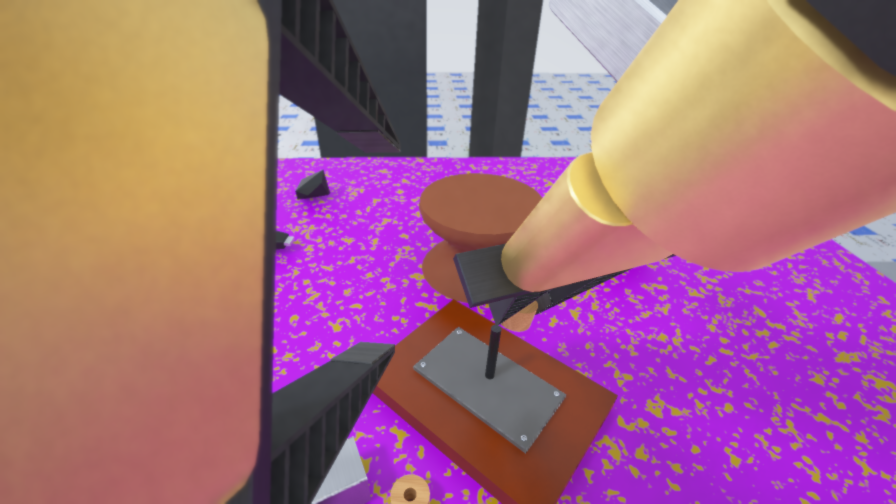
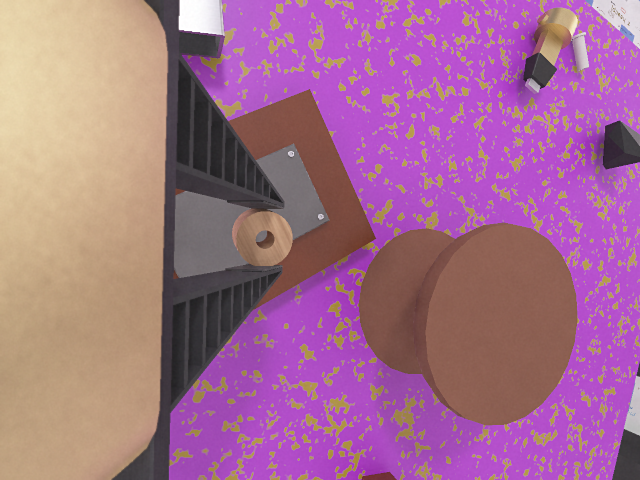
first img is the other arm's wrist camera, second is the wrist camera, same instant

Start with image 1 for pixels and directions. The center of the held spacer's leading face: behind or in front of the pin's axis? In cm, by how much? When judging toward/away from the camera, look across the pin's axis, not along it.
in front, 0.02 cm
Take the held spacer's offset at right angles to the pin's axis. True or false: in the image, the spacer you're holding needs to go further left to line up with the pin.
True
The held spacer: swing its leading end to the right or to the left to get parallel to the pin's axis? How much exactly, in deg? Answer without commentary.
right, 8°
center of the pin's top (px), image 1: (496, 328)
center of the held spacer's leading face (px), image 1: (513, 319)
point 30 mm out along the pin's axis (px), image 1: (501, 295)
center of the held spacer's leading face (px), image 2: (258, 233)
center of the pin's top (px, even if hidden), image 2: (265, 217)
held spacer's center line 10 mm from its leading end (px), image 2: (262, 237)
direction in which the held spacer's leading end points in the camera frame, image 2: [-0.33, -0.19, 0.92]
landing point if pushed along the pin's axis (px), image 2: (253, 233)
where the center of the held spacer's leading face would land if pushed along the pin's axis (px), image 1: (510, 331)
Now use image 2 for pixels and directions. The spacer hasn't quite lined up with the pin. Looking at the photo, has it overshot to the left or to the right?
It has overshot to the left.
